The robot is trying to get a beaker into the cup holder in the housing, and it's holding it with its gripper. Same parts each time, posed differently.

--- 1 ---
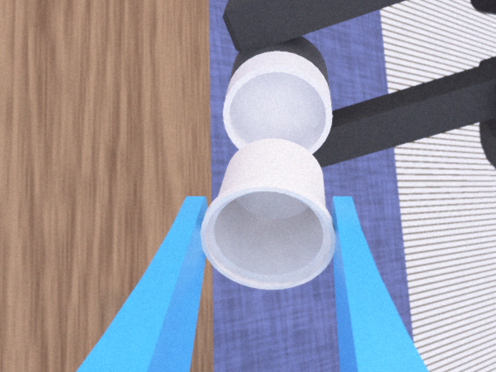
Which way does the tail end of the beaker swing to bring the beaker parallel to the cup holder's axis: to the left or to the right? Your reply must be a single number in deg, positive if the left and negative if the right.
-2
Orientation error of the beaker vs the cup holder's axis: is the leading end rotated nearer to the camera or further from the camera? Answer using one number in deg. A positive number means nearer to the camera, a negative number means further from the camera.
0
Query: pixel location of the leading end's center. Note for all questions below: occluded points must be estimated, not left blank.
(274, 181)

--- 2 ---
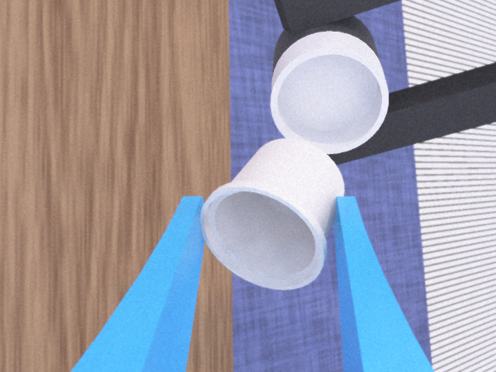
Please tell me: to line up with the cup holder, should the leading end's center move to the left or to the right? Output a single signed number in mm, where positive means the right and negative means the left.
9
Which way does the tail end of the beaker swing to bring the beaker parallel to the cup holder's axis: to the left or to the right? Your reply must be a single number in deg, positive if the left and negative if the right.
-20
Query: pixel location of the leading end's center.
(296, 181)

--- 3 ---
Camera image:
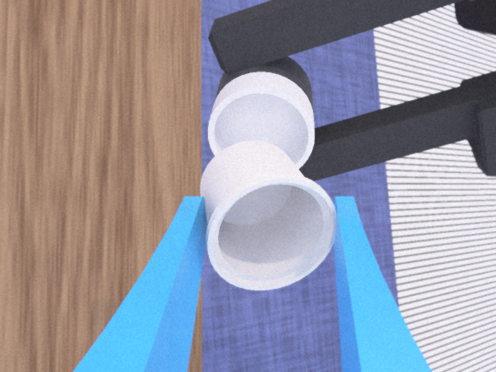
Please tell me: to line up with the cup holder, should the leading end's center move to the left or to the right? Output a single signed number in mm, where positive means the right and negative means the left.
2
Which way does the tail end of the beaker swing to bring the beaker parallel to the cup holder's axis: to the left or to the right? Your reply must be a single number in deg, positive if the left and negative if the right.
17
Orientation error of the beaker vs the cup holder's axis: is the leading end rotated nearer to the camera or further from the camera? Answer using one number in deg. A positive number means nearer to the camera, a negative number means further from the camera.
-7
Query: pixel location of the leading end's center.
(248, 185)

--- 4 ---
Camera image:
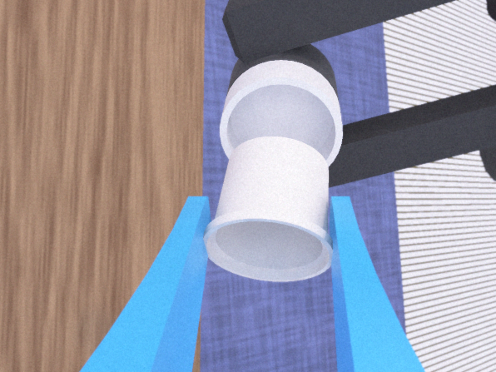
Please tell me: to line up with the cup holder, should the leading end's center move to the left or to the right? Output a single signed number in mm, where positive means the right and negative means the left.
0
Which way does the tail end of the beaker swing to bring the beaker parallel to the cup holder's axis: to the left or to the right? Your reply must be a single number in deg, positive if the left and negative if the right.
-4
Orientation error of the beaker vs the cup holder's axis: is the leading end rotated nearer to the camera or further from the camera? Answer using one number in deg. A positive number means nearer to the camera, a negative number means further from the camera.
20
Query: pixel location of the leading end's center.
(278, 169)

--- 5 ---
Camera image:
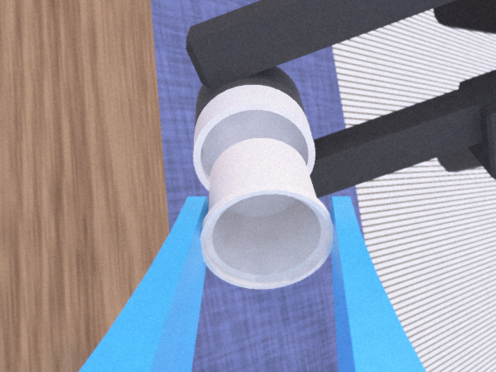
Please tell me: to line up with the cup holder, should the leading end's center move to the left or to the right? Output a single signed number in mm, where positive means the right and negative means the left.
0
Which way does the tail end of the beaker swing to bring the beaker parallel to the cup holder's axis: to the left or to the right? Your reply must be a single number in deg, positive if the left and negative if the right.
0
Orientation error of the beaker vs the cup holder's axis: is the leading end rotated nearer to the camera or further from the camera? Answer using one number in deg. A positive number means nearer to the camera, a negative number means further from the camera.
2
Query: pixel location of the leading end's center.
(259, 180)

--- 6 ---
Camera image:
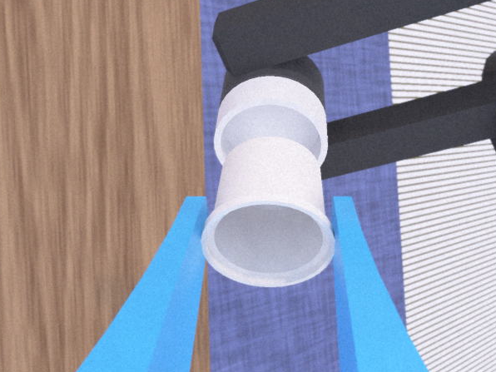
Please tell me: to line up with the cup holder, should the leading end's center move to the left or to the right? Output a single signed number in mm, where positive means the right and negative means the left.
0
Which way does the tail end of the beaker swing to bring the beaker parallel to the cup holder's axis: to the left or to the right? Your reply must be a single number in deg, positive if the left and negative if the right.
0
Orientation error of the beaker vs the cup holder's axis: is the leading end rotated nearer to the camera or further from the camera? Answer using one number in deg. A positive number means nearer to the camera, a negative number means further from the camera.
0
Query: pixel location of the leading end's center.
(271, 175)

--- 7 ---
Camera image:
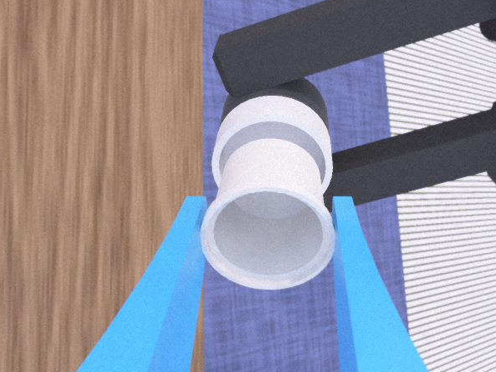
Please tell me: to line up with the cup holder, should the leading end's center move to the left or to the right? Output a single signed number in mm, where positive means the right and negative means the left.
0
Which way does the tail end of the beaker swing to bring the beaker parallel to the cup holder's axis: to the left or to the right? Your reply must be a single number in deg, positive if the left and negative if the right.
0
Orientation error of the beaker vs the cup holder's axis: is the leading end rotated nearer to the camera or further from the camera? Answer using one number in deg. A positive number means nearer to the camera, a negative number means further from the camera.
0
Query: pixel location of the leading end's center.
(271, 181)

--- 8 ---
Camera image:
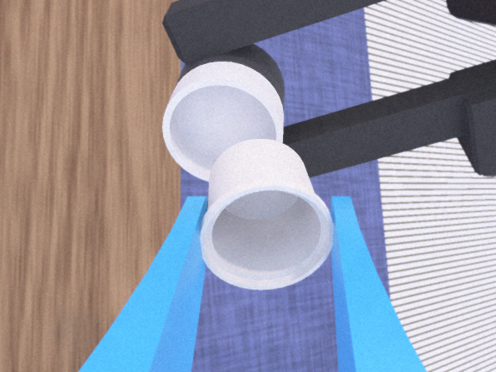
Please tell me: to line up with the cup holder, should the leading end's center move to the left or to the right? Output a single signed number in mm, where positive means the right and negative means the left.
-10
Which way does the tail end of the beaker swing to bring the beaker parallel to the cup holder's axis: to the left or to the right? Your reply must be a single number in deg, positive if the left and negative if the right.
8
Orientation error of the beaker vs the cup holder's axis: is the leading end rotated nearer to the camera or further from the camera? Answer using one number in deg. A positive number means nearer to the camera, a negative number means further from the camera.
-2
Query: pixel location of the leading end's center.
(258, 181)
